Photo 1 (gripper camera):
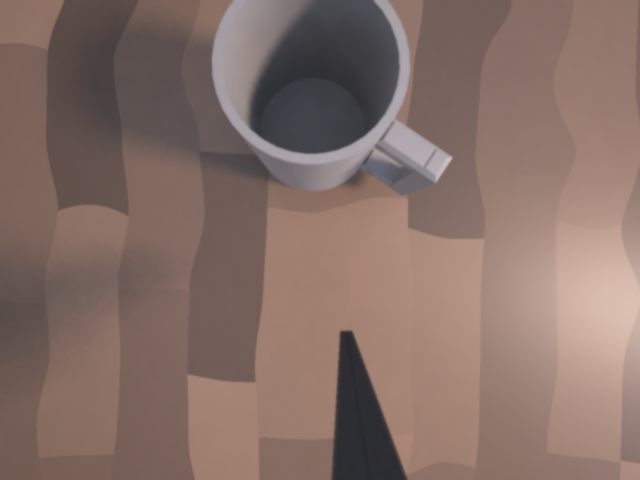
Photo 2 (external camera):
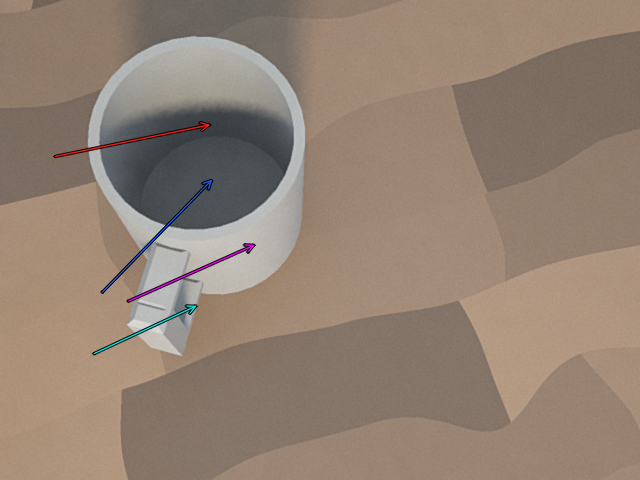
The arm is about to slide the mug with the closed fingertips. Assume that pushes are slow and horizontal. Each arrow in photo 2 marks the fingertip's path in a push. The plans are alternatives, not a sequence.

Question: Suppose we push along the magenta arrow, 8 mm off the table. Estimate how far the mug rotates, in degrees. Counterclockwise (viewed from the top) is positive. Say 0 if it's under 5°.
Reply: 34

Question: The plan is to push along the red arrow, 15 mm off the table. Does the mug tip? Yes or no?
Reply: No
